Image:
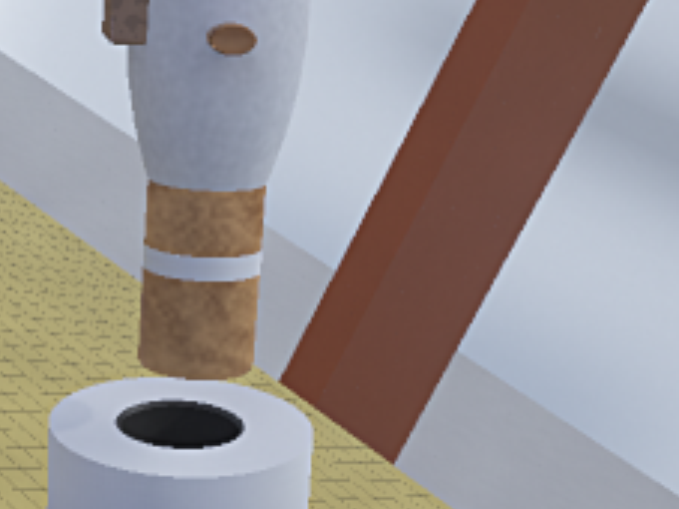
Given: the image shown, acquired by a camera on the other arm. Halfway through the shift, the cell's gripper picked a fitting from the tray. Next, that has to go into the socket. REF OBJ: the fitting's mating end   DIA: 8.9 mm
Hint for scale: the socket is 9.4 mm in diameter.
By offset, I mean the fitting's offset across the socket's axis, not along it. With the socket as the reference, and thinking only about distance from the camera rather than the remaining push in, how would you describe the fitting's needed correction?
Further from the camera
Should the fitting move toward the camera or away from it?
away
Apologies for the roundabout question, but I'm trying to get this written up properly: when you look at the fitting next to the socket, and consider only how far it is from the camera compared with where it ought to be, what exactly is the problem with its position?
It's too close to the camera
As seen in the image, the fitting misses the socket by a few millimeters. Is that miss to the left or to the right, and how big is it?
To the right, 1.0 mm
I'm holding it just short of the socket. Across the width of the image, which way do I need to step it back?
To the left.
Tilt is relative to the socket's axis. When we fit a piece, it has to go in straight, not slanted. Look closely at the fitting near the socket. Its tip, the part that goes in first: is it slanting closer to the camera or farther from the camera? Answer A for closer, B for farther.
A
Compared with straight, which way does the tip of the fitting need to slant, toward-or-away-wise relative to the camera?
Away from the camera
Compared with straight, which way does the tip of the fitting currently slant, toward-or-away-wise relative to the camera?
Toward the camera
